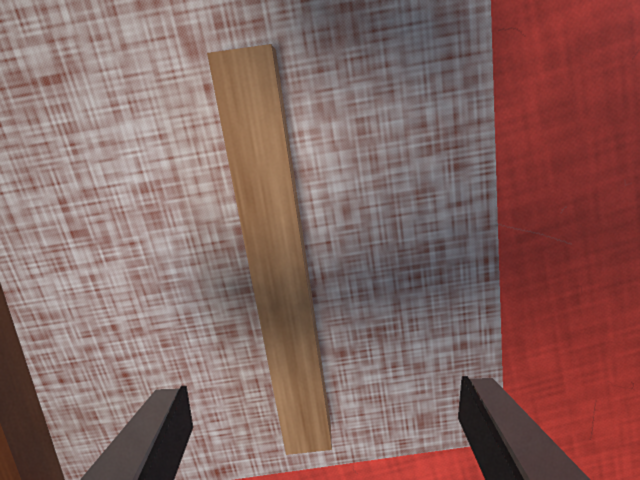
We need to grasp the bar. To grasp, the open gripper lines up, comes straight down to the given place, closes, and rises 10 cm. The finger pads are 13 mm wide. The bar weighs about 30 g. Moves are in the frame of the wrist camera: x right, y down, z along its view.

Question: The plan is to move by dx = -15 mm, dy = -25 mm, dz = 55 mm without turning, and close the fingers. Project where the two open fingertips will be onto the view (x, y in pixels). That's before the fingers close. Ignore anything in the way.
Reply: [195, 282] and [372, 276]

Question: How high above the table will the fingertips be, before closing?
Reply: 10 mm

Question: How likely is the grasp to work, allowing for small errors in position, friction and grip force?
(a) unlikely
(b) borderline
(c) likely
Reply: c

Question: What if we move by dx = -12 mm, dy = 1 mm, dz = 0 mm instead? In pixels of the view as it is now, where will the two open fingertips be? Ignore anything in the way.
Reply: [143, 411] and [411, 402]

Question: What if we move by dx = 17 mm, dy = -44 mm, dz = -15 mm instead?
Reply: [246, 226] and [560, 216]

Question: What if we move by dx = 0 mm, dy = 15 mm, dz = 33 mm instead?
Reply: [221, 411] and [425, 404]

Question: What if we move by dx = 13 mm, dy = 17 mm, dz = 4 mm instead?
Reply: [243, 466] and [503, 457]

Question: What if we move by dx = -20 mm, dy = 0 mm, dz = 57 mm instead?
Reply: [185, 347] and [359, 341]
